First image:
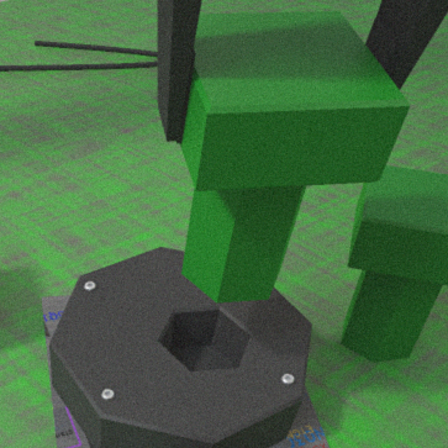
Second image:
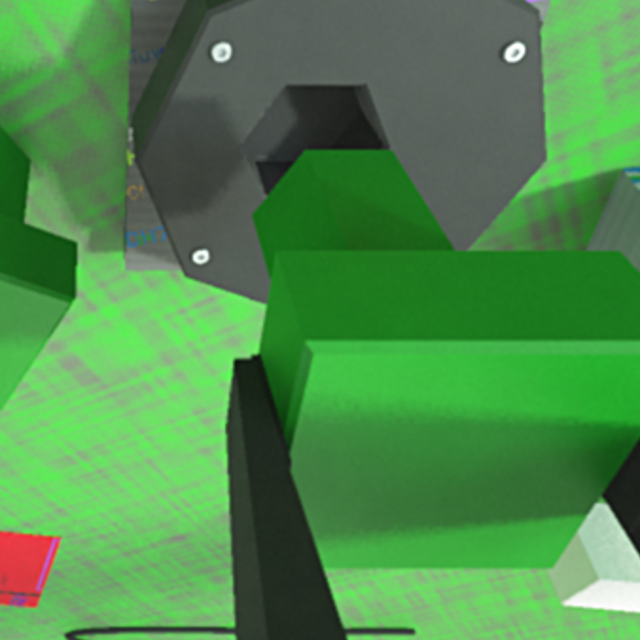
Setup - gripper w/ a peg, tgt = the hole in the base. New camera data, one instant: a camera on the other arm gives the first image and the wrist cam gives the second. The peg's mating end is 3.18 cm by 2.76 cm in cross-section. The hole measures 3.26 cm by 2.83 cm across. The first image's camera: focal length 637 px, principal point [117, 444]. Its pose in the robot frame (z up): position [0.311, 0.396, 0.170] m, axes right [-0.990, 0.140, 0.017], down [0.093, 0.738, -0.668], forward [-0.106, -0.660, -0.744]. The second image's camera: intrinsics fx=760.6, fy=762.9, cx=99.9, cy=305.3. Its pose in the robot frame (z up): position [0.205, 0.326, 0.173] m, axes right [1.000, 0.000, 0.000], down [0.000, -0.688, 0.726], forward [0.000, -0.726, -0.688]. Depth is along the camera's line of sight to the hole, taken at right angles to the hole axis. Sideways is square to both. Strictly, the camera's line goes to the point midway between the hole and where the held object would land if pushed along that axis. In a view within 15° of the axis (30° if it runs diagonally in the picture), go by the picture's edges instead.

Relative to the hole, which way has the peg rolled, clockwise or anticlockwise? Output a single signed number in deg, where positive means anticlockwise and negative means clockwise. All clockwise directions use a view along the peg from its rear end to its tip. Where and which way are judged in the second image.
0

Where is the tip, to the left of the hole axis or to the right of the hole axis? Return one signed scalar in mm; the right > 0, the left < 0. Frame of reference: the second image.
-1.7

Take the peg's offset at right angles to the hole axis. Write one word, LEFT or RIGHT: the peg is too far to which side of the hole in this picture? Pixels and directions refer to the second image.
LEFT

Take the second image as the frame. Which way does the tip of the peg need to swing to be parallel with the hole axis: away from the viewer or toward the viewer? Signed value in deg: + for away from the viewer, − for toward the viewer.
0

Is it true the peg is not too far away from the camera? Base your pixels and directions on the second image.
Yes
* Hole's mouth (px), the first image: [206, 337]
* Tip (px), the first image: [231, 271]
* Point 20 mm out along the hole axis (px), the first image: [215, 294]
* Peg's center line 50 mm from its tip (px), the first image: [268, 110]
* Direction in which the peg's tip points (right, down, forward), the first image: [-0.03, 0.57, 0.82]
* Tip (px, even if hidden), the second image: [333, 213]
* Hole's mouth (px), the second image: [313, 147]
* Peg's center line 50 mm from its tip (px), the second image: [416, 402]
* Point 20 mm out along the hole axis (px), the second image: [334, 193]
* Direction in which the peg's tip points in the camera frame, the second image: [0.00, -0.63, 0.78]
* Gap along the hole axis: 30.4 mm
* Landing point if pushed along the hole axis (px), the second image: [301, 140]
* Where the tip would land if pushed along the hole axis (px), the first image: [215, 340]

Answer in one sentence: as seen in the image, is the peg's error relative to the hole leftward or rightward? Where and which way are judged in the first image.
Its error is rightward.

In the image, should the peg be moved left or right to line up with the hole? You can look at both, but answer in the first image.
Left
